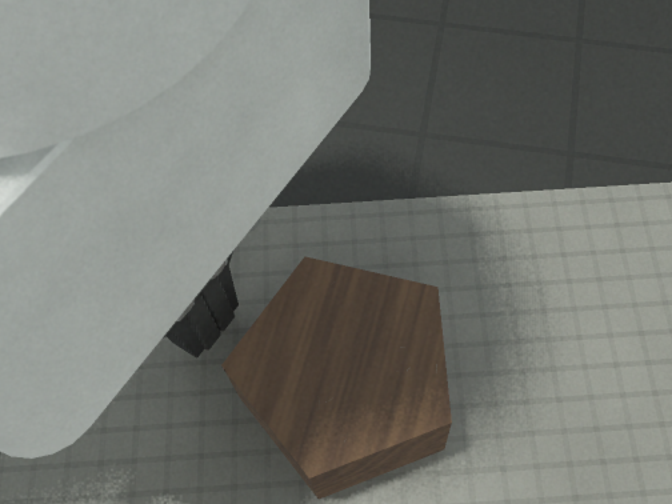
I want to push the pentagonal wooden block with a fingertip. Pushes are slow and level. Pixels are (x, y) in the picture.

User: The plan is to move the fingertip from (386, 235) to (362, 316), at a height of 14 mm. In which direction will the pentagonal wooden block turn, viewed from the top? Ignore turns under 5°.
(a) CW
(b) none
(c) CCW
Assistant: b
